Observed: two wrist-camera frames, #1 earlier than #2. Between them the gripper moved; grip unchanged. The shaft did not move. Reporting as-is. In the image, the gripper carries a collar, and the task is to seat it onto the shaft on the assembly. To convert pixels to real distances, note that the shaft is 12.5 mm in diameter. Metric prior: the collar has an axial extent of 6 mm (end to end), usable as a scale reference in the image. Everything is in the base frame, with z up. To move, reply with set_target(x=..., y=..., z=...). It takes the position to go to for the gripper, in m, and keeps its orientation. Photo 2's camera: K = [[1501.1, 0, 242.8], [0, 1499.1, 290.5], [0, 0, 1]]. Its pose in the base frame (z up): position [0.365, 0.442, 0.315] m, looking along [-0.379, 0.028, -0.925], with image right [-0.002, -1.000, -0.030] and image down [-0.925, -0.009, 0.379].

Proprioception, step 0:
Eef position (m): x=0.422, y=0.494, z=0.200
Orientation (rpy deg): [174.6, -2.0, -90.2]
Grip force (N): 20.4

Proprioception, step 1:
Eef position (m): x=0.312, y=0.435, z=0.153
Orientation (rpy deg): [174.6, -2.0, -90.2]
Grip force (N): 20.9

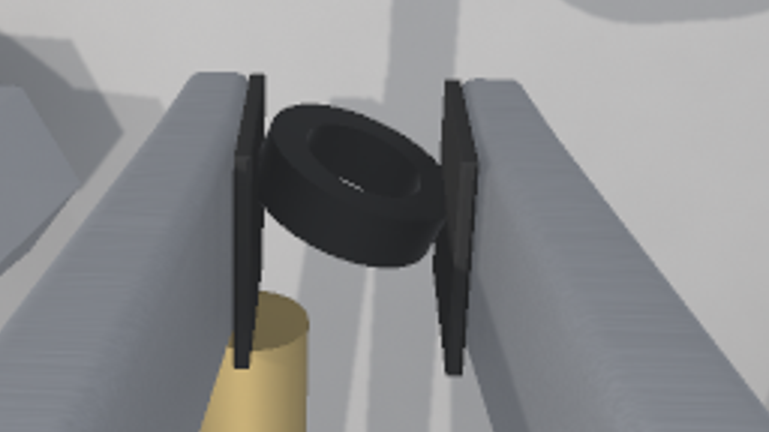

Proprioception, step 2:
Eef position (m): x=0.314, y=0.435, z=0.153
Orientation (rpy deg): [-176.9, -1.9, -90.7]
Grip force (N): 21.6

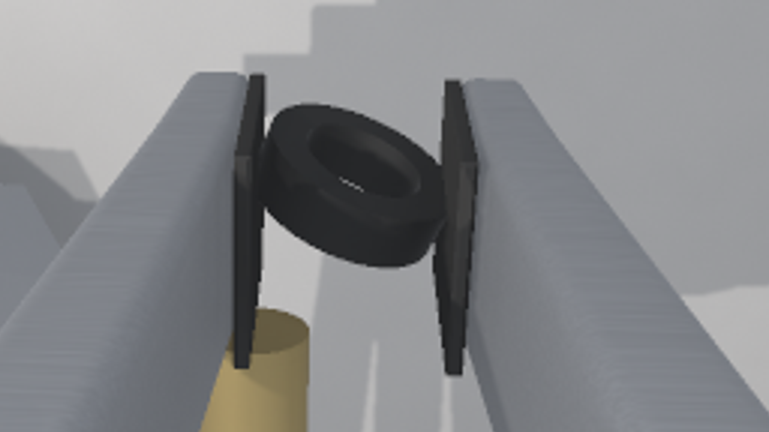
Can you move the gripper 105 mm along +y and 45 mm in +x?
set_target(x=0.359, y=0.540, z=0.153)
